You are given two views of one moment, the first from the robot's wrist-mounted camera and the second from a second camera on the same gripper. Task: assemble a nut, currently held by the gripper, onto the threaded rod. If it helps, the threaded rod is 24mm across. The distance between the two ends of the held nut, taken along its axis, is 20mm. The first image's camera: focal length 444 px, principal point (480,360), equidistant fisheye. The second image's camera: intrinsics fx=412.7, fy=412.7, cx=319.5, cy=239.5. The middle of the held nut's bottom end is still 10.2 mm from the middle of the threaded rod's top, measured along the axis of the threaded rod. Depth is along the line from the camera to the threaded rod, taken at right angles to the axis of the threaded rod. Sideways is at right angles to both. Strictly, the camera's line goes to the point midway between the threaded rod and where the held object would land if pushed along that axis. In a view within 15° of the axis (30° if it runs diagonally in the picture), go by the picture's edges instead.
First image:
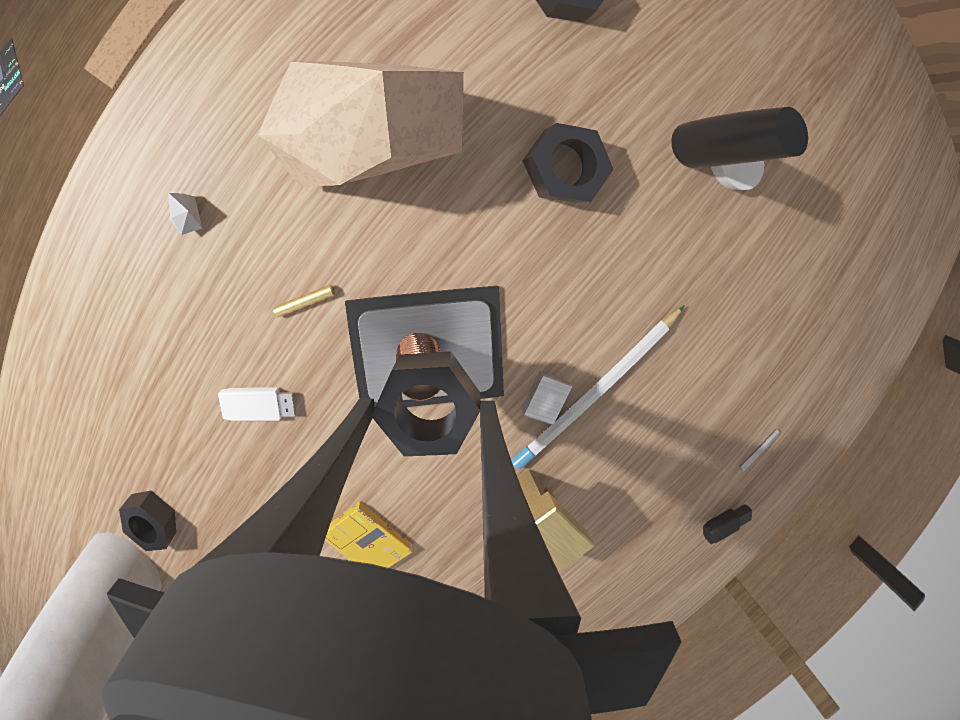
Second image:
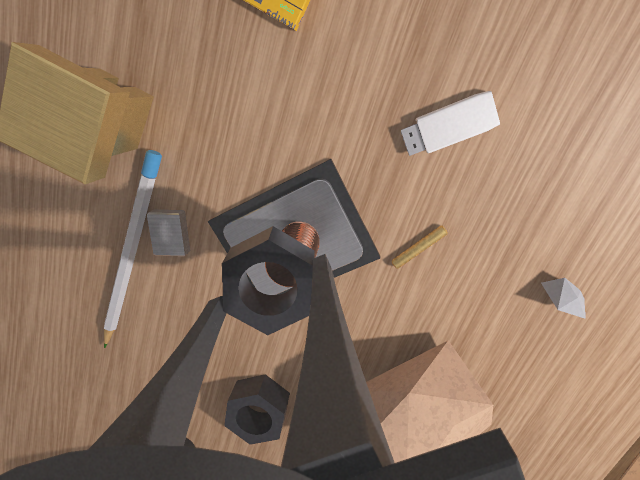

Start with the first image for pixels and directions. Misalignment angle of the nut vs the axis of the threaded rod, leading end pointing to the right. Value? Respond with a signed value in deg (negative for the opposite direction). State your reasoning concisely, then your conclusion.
Leading end at (429,394)
20 mm back along its center line: (425,413)
If it were straight, that would be at (432,413)
The difference has a component of 6.9 px to the left
At about 2.5 px/mm, that's 6.9 / 2.5 = 2.8 mm
Its back end leans asin(2.8 / 20) = 8° that way, so its leading end points to the right
Answer: 8

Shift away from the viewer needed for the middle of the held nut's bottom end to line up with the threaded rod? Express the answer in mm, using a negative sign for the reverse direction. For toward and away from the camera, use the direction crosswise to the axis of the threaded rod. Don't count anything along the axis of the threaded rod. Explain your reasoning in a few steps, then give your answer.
The first image: leading end at (429,394), threaded rod at (420,378)
The second image: leading end at (272,271), threaded rod at (287,266)
Let g be the gap along the axis, d the offset away from the first image's camera, and s the offset to the right in the first image
s ≈ 3.5 mm
In the first image it looks 7.5 mm out along the axis: 0.36 g + 0.93 d - 0.02 s = 7.5
In the second image it looks 4.7 mm out along the axis: 0.45 g - 0.56 d + 0.7 s = 4.7
Solving: g = 10.2 mm, d = 4.2 mm
Answer: -4.2
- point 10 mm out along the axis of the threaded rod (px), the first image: (420,386)
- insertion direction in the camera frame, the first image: [-0.15, -0.32, 0.94]
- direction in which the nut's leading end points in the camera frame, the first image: [-0.01, -0.31, 0.95]
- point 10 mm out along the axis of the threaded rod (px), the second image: (283,275)
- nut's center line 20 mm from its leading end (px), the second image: (268,289)
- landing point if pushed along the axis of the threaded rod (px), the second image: (277,262)
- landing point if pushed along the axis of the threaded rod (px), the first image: (428,385)

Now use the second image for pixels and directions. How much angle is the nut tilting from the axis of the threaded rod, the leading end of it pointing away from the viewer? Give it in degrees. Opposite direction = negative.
6

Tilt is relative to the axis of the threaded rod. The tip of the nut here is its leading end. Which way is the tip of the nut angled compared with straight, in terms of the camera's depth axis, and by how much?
Away from the camera, 6°

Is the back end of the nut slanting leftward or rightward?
It slants rightward.

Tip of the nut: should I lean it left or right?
Right.
